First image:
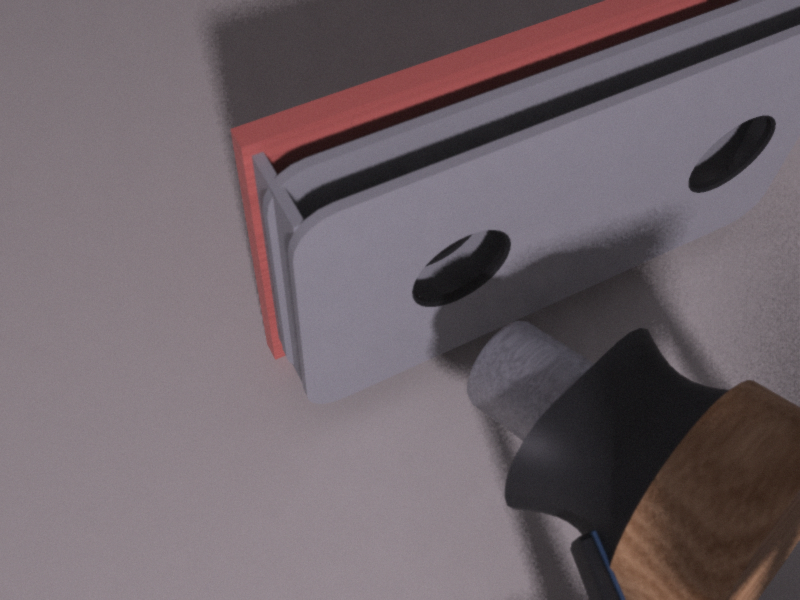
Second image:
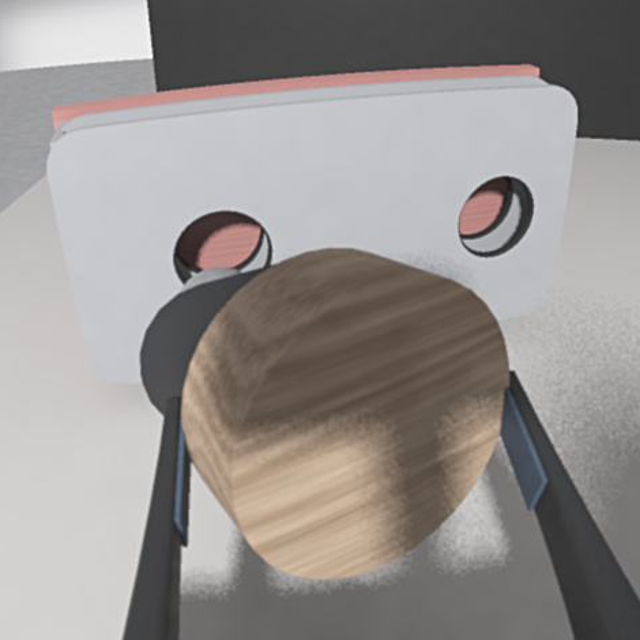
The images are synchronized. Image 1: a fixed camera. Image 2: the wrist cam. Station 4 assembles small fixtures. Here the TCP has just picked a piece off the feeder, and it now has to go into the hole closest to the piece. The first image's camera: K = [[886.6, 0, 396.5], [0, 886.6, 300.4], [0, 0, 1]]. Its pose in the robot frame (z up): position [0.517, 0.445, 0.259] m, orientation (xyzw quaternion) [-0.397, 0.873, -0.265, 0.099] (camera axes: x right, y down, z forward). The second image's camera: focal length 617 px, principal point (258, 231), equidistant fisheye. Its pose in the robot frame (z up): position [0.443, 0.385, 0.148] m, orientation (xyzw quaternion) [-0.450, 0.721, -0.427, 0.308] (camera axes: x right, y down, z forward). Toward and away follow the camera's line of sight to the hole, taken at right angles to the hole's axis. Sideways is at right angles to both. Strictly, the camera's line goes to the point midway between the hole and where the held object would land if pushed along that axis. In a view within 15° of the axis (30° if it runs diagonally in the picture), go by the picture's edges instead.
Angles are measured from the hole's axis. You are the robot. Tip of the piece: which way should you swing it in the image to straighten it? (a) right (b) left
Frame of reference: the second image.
a

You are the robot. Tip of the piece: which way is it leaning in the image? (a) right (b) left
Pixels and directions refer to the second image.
b

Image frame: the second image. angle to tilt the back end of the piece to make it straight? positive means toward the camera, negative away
-12°

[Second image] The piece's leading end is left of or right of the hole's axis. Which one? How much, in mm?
left, 5.9 mm

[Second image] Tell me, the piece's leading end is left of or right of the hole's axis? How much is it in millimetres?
left, 5.9 mm

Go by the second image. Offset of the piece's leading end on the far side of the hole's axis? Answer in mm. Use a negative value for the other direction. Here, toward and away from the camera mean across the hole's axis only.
0.1
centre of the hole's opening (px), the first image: (462, 269)
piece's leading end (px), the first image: (499, 362)
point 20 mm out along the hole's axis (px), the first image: (499, 324)
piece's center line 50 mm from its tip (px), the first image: (661, 471)
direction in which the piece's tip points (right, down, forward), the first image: [-0.70, -0.47, 0.54]
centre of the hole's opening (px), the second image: (223, 256)
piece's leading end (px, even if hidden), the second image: (215, 312)
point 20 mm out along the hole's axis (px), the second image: (231, 288)
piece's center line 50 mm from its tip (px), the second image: (305, 379)
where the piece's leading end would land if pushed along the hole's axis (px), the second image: (205, 261)
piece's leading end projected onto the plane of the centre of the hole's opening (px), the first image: (443, 279)
